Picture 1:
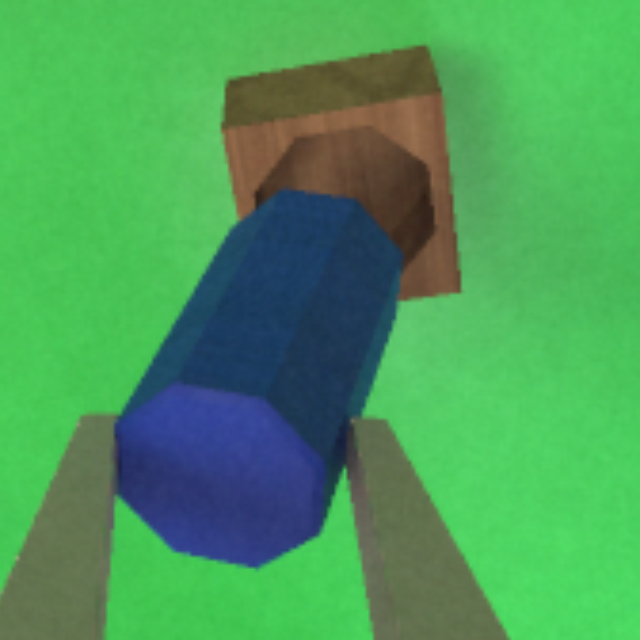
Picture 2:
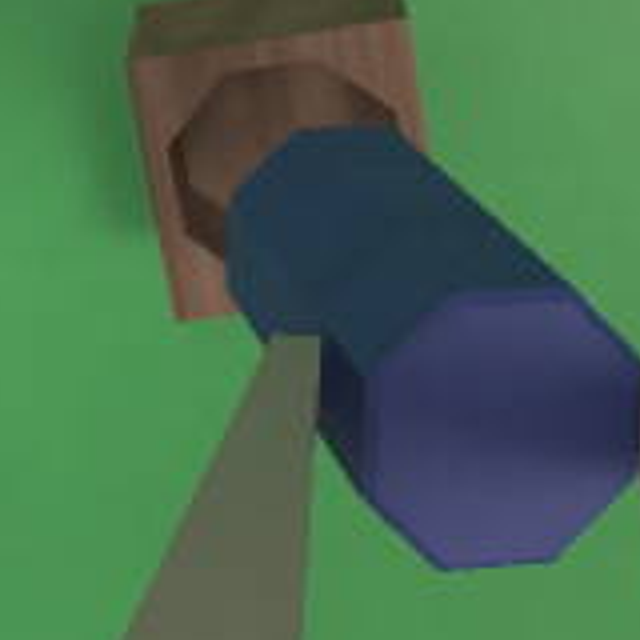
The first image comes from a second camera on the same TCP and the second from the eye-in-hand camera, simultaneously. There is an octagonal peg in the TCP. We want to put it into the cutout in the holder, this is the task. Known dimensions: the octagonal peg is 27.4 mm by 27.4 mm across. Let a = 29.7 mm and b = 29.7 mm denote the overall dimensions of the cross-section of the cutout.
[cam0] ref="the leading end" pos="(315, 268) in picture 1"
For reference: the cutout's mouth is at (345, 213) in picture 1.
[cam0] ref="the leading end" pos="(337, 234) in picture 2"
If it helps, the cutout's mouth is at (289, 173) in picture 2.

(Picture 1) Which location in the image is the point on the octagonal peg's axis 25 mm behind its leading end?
(277, 350)

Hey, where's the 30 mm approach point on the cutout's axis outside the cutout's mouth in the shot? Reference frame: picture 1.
(353, 292)

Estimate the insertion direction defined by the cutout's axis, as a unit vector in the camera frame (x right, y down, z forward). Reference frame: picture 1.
[0.05, -0.54, 0.84]

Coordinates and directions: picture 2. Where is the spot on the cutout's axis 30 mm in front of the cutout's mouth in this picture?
(292, 266)

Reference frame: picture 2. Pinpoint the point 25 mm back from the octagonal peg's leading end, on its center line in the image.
(401, 309)

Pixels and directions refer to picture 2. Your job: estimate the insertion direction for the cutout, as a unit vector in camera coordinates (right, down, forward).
[0.02, -0.25, 0.97]

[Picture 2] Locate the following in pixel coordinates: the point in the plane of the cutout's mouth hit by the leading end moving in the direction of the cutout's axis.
(332, 171)

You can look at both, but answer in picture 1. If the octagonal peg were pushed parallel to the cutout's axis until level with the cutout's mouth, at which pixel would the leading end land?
(312, 215)

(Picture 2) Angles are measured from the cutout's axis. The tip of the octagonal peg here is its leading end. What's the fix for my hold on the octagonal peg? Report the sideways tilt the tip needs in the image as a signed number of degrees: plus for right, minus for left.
14.1°

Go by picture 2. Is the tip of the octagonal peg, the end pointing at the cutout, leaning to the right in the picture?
No

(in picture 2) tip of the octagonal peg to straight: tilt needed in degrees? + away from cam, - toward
-2.5°

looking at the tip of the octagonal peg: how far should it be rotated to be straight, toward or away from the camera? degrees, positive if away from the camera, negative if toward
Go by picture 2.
-2.5°

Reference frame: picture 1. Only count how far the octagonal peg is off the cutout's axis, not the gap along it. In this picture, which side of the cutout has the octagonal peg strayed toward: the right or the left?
It has strayed toward the left.
